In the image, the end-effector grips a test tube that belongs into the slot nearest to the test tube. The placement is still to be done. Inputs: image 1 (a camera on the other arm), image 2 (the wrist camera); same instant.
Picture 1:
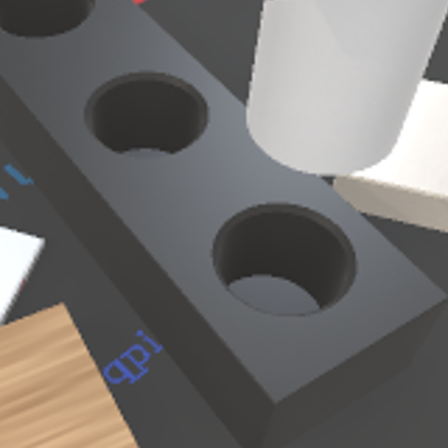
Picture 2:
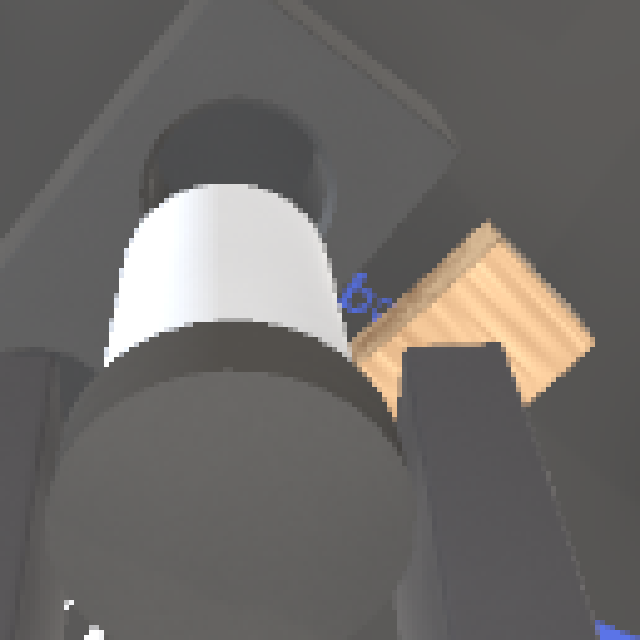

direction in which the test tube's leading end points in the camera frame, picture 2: [0.06, -0.24, 0.97]
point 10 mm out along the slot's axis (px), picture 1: (292, 224)
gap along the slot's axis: 33 mm
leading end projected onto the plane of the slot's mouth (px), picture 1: (287, 249)
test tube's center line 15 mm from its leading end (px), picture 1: (341, 47)

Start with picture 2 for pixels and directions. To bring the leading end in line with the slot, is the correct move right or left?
right

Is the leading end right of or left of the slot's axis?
left
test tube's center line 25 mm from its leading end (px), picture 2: (228, 372)
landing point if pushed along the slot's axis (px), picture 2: (223, 191)
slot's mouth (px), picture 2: (238, 193)
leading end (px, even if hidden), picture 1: (320, 124)
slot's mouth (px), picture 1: (283, 257)
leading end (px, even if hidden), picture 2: (226, 278)
